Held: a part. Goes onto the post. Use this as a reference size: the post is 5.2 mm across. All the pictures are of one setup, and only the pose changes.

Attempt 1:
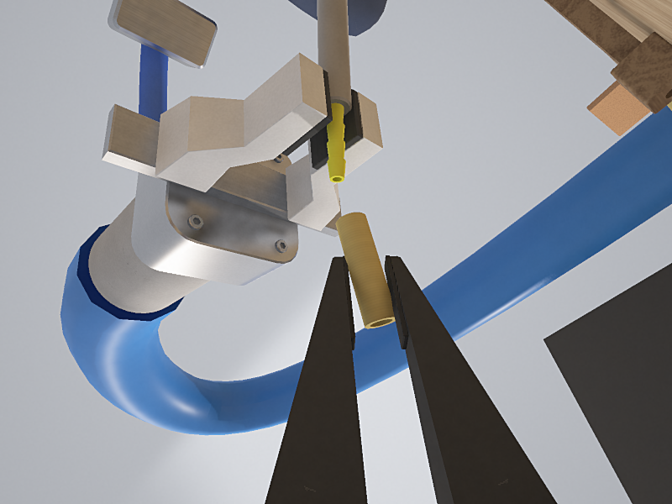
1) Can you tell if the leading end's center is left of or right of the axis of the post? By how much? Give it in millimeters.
Right, 3.3 mm

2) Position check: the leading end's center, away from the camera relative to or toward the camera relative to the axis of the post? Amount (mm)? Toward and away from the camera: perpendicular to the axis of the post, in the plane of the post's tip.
Toward, 0.4 mm

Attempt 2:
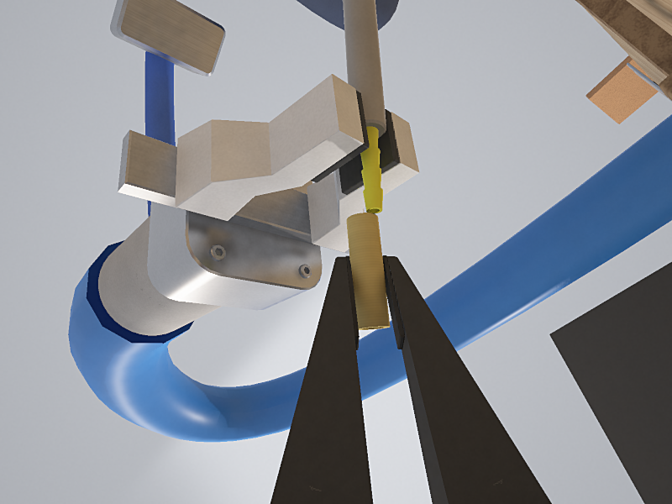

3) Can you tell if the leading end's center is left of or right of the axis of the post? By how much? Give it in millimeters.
Left, 3.3 mm

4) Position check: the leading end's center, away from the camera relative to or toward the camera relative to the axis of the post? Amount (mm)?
Away, 3.2 mm
